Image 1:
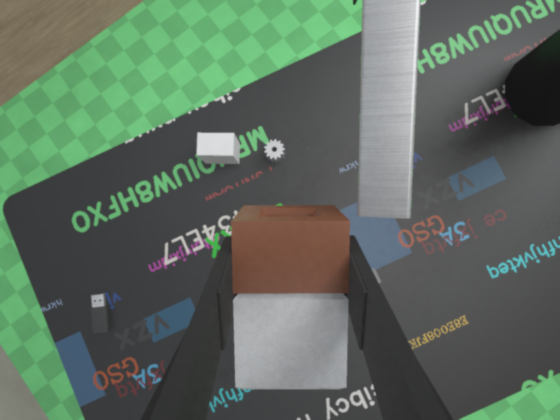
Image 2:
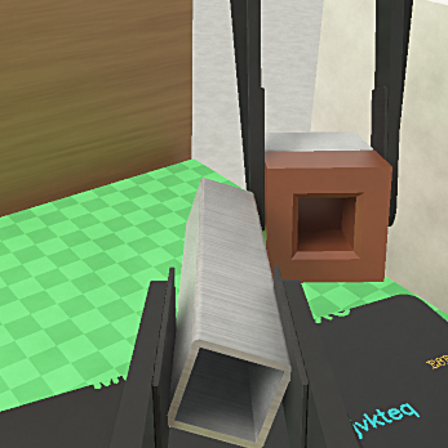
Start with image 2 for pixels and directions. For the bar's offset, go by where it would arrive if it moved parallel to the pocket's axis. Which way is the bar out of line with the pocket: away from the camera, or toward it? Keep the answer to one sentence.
It is out of line toward the camera.

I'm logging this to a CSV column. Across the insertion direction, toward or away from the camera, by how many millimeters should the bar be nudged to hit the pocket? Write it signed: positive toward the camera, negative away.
-12.9

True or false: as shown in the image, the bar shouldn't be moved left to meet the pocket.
True

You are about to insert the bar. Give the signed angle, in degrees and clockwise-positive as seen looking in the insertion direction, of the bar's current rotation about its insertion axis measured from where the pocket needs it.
+18°

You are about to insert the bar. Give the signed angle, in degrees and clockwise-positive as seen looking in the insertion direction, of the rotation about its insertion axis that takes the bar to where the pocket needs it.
-18°

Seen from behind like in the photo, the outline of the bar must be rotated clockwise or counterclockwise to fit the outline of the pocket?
counterclockwise

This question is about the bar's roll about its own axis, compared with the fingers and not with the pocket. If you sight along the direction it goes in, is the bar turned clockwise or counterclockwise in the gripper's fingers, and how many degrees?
Clockwise, 18 degrees

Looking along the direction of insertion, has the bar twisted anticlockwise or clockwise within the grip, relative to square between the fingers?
clockwise

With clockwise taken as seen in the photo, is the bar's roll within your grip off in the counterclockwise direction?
No
